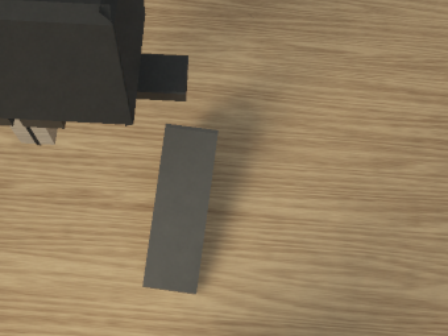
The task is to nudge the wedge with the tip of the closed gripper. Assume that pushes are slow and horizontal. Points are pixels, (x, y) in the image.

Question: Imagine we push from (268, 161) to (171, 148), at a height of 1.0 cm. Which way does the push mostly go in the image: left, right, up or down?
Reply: left

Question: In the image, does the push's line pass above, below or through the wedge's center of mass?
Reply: Above it

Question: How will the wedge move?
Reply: It slides, and turns counterclockwise by about 40° (seen from above).
